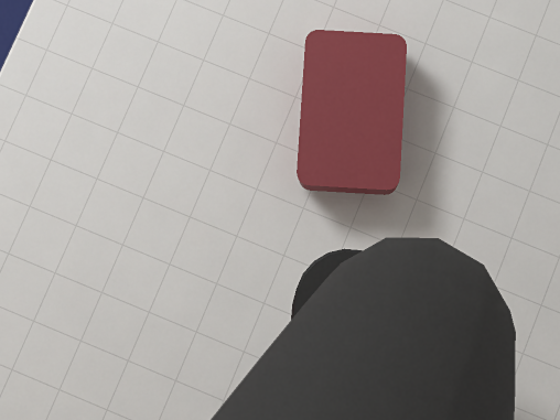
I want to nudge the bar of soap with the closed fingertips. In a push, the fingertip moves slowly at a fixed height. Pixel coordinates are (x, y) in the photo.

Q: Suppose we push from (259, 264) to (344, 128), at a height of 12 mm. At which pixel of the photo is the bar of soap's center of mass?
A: (352, 113)

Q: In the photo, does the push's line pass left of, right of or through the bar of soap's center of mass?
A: Through it

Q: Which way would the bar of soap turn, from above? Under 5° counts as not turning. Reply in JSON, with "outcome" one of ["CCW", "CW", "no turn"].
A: {"outcome": "no turn"}
